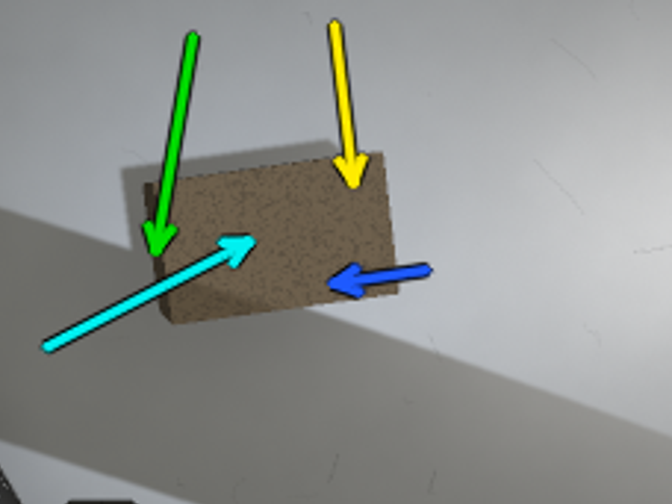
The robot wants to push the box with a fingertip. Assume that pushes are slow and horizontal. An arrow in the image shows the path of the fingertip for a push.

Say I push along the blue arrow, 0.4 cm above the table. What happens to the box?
It slides, and turns clockwise by about 20° (seen from above).
